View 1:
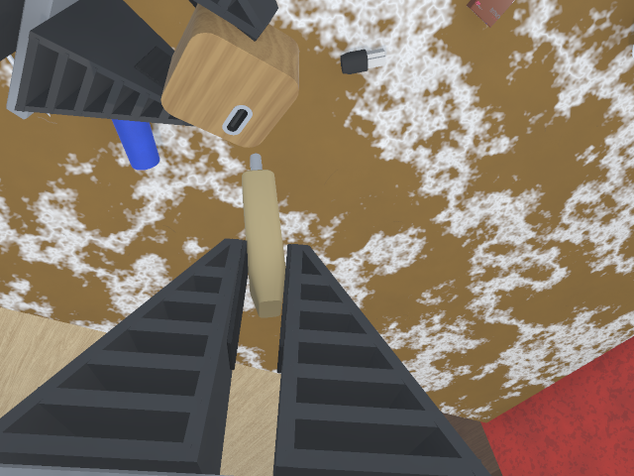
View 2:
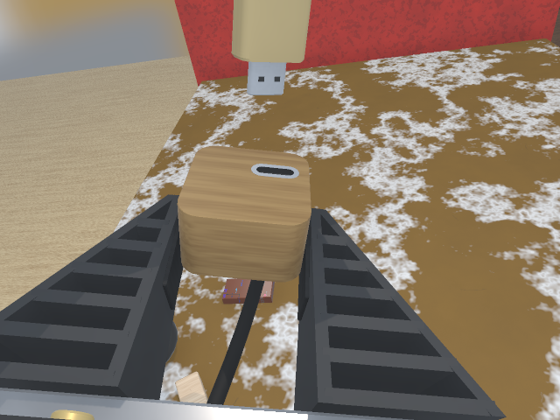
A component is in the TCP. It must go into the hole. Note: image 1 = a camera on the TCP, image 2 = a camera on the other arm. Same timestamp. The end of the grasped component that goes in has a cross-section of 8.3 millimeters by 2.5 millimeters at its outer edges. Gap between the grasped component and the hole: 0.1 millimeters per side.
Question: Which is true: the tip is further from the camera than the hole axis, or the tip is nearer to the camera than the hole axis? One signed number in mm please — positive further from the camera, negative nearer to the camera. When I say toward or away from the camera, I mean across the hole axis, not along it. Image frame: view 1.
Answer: -1.7
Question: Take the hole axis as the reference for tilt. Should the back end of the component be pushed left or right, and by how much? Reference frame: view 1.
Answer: Left, 8°
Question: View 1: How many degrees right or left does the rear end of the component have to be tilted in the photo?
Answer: 8° left.
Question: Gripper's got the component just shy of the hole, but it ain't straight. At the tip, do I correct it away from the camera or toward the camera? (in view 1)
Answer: Away
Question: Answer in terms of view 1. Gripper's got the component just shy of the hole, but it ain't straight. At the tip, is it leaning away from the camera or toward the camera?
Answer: Toward
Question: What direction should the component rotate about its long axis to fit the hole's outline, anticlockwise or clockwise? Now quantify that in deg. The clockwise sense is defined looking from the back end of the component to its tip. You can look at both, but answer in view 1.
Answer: 29° clockwise
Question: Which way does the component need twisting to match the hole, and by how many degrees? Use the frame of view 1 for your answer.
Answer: Clockwise, 29°
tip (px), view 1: (255, 164)
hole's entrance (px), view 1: (237, 120)
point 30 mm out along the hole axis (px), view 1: (226, 212)
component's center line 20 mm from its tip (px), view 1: (262, 236)
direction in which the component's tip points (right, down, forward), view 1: [-0.14, -0.86, 0.49]
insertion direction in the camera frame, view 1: [-0.02, -0.82, 0.57]
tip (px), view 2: (265, 94)
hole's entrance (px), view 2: (275, 171)
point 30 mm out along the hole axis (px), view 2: (290, 31)
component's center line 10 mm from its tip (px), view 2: (269, 43)
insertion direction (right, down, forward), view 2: [-0.10, 0.79, 0.60]
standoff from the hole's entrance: 16.0 mm
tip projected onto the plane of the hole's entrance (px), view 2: (260, 159)
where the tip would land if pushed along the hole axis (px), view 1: (259, 118)
